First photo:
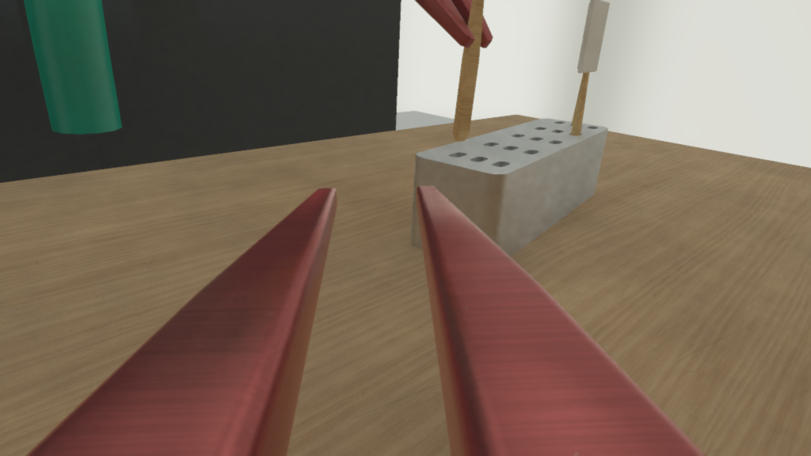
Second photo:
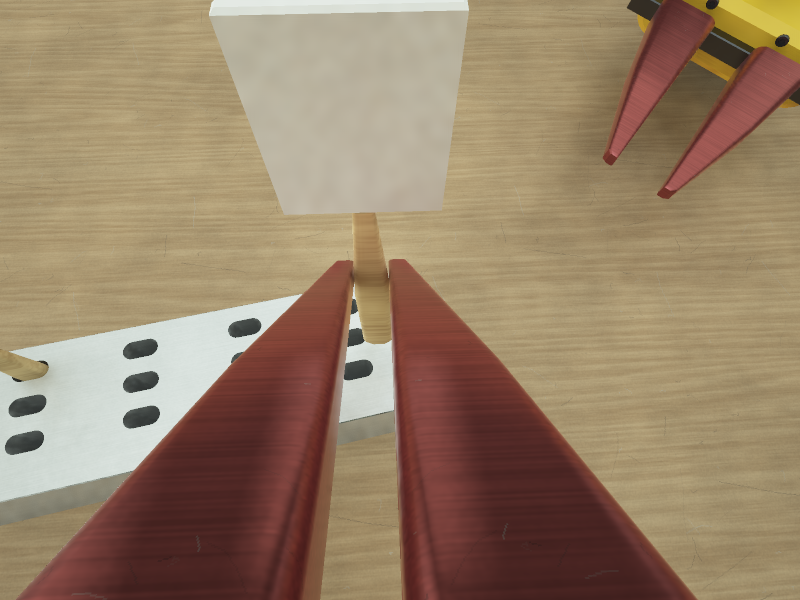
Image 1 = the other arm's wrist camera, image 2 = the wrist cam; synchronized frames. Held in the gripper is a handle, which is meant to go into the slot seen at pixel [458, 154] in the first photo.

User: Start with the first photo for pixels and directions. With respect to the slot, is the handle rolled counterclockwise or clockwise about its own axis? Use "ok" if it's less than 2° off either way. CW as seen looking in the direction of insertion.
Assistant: clockwise

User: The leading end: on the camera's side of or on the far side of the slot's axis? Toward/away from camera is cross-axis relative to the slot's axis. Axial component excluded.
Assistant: camera's side

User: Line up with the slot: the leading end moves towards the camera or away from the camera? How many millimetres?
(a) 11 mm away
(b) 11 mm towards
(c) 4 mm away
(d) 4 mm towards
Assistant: a

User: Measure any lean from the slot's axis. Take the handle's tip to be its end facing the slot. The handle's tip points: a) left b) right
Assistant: a

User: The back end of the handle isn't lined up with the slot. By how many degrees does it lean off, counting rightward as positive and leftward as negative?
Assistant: +2°

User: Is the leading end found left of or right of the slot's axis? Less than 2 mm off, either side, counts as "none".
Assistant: none

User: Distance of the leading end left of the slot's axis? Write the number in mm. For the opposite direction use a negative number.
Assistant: 0

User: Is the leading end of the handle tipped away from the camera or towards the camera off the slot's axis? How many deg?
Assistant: towards, 1°

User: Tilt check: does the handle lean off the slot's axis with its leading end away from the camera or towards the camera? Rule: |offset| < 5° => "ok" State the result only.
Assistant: ok
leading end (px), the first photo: (459, 140)
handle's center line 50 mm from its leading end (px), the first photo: (475, 26)
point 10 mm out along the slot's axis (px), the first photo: (459, 134)
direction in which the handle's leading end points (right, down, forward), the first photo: [-0.09, 0.92, 0.38]
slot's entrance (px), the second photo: (356, 369)
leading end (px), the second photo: (378, 340)
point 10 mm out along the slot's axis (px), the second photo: (354, 361)
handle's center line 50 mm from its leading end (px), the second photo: (370, 267)
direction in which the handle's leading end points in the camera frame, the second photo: [0.00, 0.43, 0.91]
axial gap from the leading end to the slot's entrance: 9 mm
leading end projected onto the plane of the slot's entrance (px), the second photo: (378, 349)
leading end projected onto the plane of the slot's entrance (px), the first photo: (458, 160)
